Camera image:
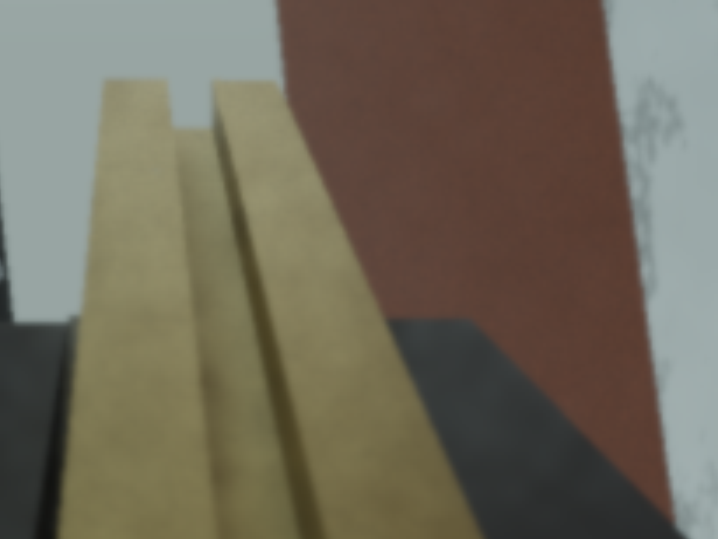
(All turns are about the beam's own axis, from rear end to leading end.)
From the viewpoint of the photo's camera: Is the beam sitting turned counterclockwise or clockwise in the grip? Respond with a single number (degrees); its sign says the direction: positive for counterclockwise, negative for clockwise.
-2
